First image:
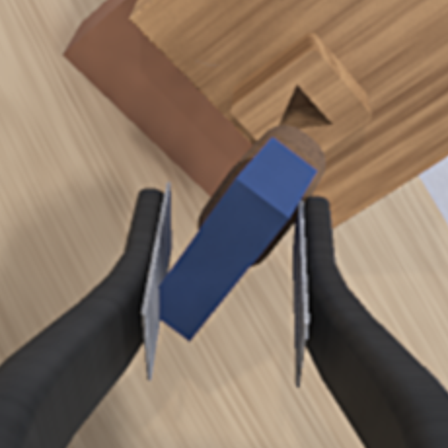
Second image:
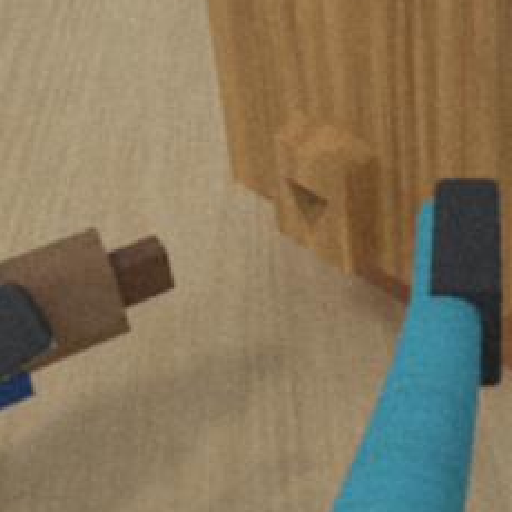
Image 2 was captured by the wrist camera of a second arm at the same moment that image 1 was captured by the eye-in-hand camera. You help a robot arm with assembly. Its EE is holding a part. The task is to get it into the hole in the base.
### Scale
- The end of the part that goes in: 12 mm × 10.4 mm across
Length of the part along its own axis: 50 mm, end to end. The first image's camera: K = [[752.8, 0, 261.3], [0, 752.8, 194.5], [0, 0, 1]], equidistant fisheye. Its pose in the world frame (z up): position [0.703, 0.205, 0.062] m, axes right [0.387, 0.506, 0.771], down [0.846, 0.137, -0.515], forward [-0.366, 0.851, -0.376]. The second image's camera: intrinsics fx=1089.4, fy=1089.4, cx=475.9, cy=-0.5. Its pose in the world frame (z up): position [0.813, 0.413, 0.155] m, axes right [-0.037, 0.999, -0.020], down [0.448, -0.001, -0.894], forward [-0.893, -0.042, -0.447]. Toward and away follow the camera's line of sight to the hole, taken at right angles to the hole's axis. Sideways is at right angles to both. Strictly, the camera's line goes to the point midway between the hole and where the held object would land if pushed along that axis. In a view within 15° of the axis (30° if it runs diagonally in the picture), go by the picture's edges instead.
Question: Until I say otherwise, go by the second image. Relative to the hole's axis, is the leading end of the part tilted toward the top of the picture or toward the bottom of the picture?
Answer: down
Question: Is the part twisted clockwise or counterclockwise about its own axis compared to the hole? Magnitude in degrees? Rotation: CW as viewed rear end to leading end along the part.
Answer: counterclockwise, 18 deg
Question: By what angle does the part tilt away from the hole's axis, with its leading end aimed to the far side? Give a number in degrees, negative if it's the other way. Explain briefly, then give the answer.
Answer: If it were straight, the part would be seen about 68° from end-on
It's seen about 85° from end-on
Its rear end leans 85 - 68 = 17° to the far side, so its leading end points to the near side
Answer: -17
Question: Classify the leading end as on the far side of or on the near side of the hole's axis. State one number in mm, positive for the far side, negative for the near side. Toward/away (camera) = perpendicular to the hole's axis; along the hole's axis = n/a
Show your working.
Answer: The second image: leading end at (166, 257), hole at (307, 203)
The first image: leading end at (290, 158), hole at (301, 113)
Let g be the gap along the axis, d the offset away from the second image's camera, and s the offset downward in the second image
s ≈ -6.0 mm
In the second image it looks 29.3 mm out along the axis: 0.87 g + 0.49 d + 0.01 s = 29.3
In the first image it looks -3.0 mm across the axis (right is positive): -0.97 d - 0.23 s = -3.0
Solving: g = 31.2 mm, d = 4.5 mm
Answer: 4.5
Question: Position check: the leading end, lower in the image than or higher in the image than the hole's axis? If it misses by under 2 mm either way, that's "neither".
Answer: higher
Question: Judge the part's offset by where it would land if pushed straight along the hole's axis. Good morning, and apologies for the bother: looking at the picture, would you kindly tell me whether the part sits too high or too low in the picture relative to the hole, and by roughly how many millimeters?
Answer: Too high, by 6.0 mm
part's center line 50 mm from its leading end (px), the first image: (212, 264)
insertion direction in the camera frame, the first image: [0.01, -0.58, 0.82]
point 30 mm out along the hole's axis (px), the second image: (193, 275)
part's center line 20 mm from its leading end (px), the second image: (65, 297)
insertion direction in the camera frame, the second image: [0.65, -0.35, 0.67]
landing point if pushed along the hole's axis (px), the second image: (284, 185)
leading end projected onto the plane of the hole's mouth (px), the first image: (287, 90)
